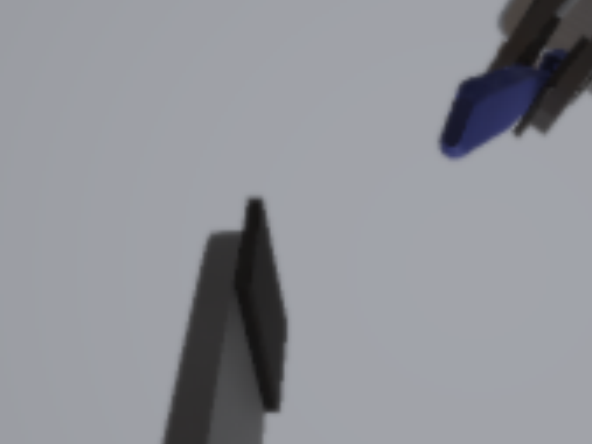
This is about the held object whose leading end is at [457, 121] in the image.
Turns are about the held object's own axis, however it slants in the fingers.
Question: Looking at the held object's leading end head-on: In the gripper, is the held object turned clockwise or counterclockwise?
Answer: Counterclockwise
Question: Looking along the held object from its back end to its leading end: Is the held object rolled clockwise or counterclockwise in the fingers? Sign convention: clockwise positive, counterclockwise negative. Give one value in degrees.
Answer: 15
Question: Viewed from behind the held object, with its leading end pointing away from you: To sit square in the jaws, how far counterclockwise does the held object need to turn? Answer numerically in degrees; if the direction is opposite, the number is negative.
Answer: 15
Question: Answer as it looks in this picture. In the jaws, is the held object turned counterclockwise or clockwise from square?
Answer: Counterclockwise
